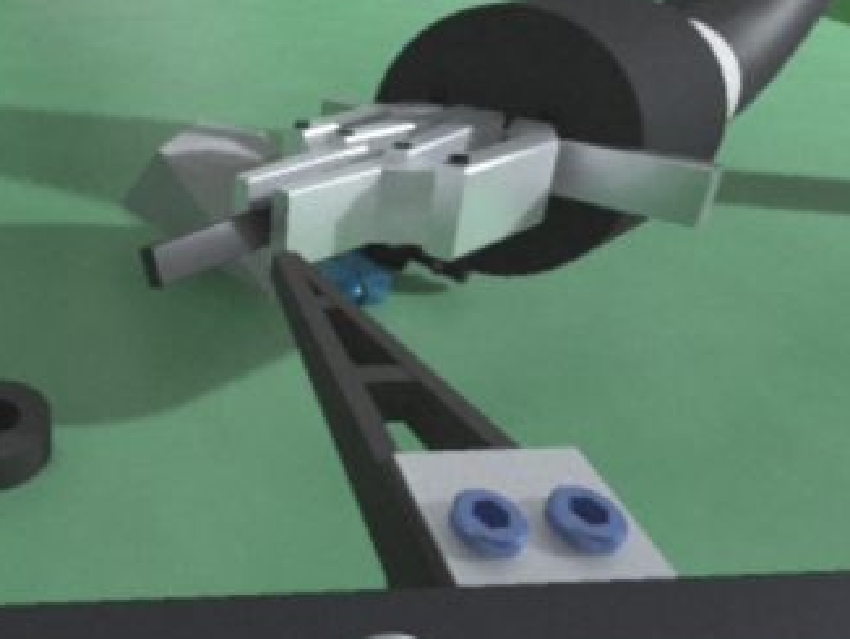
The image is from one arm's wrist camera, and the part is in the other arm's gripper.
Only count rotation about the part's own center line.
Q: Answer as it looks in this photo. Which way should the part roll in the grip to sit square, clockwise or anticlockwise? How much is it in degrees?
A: 22° clockwise
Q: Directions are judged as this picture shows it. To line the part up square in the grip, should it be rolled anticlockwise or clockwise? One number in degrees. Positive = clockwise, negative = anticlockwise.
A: 22
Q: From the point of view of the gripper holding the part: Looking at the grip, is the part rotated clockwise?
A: Yes
